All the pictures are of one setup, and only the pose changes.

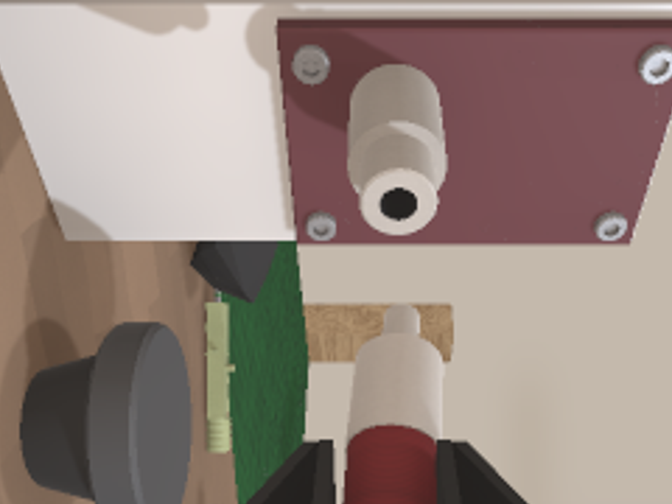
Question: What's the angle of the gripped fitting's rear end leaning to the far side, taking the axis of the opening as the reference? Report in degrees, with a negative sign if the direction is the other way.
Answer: 0
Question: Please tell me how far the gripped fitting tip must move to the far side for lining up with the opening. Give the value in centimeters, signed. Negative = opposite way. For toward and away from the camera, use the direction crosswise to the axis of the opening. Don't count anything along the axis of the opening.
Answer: -0.27
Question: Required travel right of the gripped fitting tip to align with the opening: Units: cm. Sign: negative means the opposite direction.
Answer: +0.01
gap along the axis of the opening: 2.17 cm

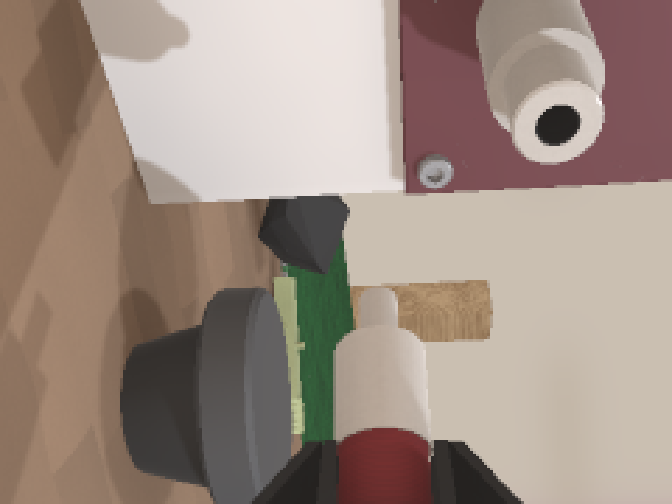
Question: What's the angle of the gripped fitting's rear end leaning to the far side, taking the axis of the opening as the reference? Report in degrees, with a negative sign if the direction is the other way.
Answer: +6
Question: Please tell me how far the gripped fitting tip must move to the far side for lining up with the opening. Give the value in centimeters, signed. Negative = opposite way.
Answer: -1.00
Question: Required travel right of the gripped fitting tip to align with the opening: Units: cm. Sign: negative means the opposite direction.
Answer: +2.59
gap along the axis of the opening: 1.63 cm

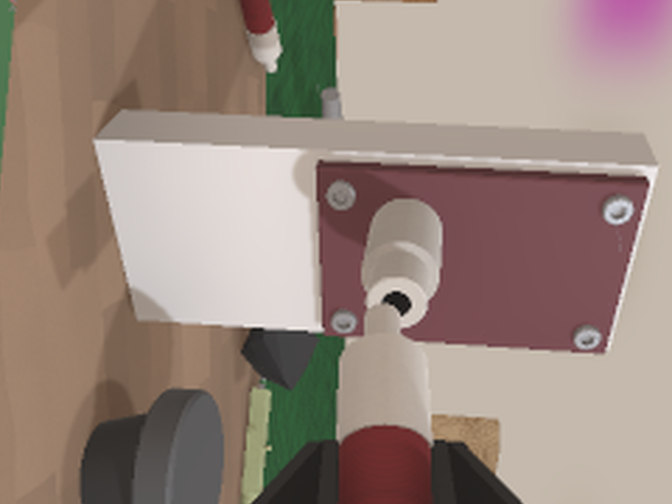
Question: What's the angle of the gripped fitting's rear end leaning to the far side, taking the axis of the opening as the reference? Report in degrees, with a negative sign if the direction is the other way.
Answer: +8
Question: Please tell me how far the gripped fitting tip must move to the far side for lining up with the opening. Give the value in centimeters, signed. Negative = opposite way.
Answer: +2.23
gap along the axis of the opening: 3.65 cm

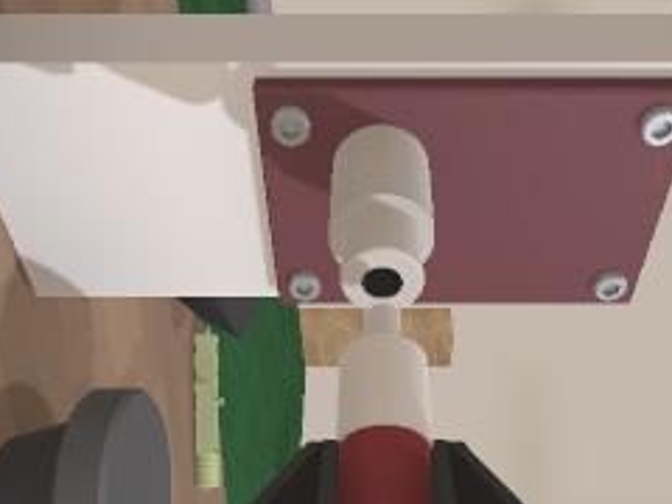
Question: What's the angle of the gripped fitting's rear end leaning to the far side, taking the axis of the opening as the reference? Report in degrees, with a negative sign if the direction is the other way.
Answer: 0
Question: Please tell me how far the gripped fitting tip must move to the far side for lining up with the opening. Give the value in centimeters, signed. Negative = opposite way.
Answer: 0.00
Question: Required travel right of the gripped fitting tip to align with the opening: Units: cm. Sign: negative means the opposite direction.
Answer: 0.00
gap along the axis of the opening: 0.67 cm

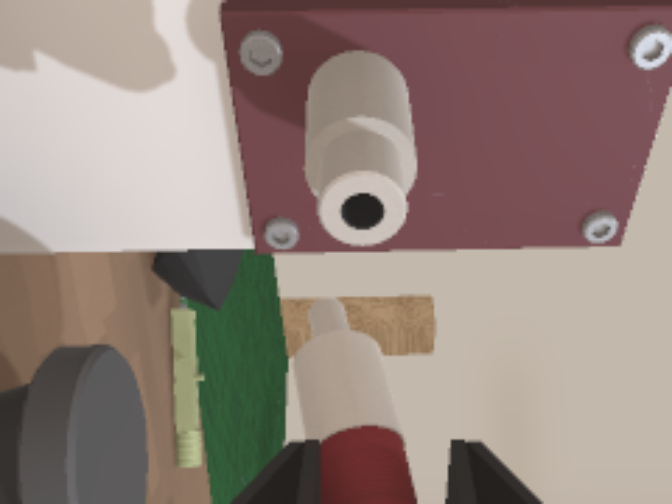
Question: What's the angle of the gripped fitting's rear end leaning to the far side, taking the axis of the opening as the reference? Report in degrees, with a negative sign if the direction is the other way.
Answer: +3
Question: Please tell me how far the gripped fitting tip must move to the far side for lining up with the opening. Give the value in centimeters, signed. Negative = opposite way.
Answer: -0.88
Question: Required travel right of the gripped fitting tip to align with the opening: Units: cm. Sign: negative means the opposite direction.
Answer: +0.50
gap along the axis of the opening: 0.95 cm

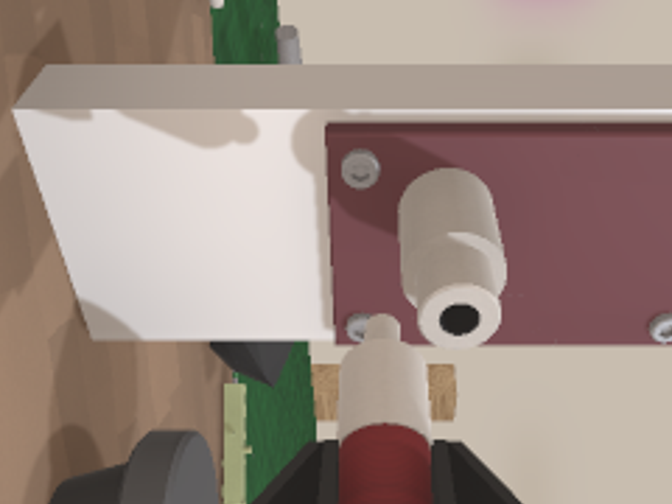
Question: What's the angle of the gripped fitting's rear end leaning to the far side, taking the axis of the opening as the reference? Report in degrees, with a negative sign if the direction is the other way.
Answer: 0
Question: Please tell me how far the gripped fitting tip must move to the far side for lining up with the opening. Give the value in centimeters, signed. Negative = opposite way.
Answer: +0.23
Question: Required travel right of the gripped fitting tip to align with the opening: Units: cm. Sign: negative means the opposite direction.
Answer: +1.07
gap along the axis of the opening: 0.30 cm

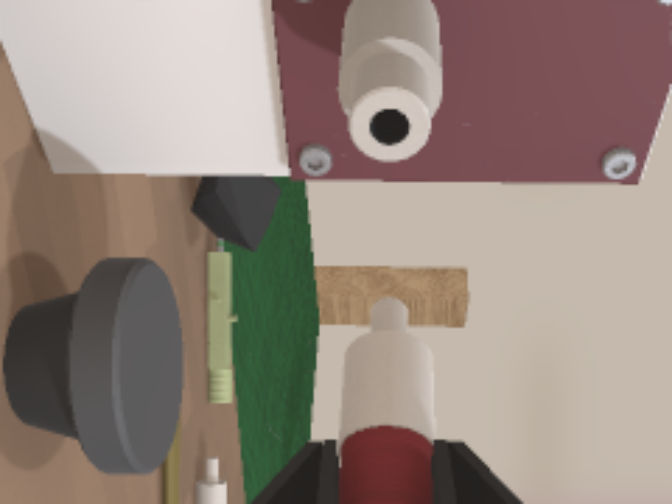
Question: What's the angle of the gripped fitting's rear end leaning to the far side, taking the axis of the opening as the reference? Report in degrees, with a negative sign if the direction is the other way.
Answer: 0
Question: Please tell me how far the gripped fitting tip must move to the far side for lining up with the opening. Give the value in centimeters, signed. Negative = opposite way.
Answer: -1.11
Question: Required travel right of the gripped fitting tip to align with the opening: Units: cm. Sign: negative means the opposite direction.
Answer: -0.04
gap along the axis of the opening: 2.56 cm

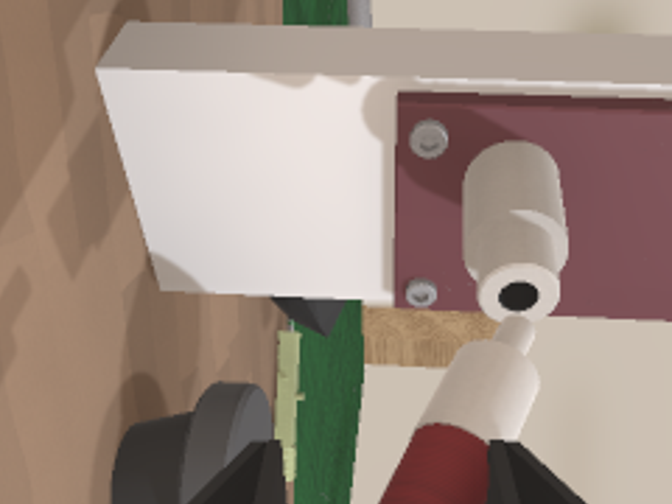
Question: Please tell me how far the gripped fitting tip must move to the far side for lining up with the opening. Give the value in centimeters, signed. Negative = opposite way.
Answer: +0.35
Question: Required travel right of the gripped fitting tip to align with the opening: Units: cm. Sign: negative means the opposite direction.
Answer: +0.03
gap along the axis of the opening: 1.00 cm
